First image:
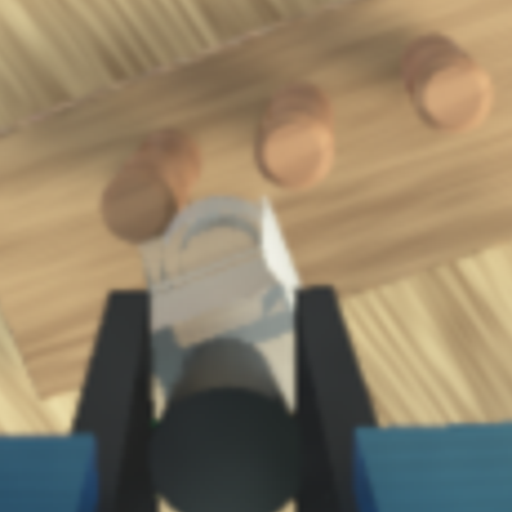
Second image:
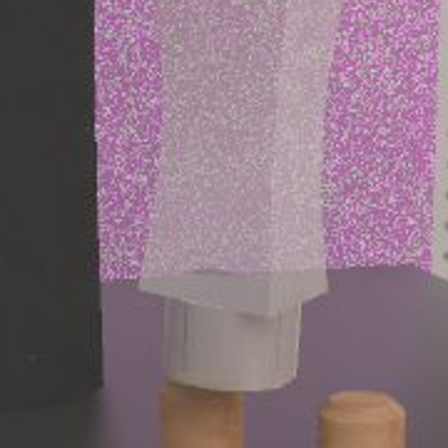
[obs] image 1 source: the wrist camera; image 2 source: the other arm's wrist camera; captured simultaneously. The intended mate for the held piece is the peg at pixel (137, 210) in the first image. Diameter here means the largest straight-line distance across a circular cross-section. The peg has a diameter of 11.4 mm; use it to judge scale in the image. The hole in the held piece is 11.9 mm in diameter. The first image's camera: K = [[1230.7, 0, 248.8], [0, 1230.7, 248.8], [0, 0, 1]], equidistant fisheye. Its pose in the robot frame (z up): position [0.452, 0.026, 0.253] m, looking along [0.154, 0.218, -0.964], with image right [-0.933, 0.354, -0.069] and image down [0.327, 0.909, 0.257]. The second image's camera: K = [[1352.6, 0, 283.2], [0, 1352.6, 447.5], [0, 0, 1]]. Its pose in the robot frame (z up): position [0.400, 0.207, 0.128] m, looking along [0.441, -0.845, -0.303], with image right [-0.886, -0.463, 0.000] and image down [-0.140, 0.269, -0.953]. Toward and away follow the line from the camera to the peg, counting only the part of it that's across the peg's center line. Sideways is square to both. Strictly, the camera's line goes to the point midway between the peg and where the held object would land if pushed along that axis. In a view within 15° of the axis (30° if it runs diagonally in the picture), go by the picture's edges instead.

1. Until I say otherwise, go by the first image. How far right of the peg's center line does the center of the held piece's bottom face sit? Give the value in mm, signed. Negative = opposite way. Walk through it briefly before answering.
Leading end at (222, 253), peg at (137, 210)
Gap along the axis ≈ 4.2 mm
Pushed straight on, it lands at (224, 246)
Its miss has a component of 94.5 px right
Scale that way ≈ 6.92 px/mm
Offset = 94.5 / 6.92 = 13.7 mm
So: 13.7
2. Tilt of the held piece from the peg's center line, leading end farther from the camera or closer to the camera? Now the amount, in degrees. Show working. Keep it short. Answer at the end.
Leading end at (222, 253)
50 mm back along its center line: (225, 378)
If it were straight, that would be at (178, 380)
The difference has a component of 22.0 px closer to the camera
At about 9.06 px/mm, that's 22.0 / 9.06 = 2.4 mm
Its rear end leans asin(2.4 / 50) = 3° that way, so its leading end points farther from the camera
So: Farther, 3 deg
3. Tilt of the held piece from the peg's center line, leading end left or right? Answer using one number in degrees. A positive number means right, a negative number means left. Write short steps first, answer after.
Leading end at (222, 253)
50 mm back along its center line: (225, 378)
If it were straight, that would be at (178, 380)
The difference has a component of 40.7 px right
At about 9.74 px/mm, that's 40.7 / 9.74 = 4.2 mm
Its rear end leans asin(4.2 / 50) = 5° that way, so its leading end points left
So: -5
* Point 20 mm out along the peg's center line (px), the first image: (112, 245)
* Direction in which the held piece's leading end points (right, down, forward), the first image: [-0.03, -0.25, 0.97]
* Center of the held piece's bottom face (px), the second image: (229, 371)
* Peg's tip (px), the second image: (200, 377)
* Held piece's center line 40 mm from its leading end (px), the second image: (248, 42)
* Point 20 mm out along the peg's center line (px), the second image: (197, 230)
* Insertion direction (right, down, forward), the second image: [0.00, 0.95, 0.30]
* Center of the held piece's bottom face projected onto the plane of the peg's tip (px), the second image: (230, 402)
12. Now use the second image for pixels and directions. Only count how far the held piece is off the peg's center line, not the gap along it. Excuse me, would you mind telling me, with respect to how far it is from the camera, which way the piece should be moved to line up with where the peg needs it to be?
Farther from the camera
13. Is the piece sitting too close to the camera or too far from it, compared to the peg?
Too close
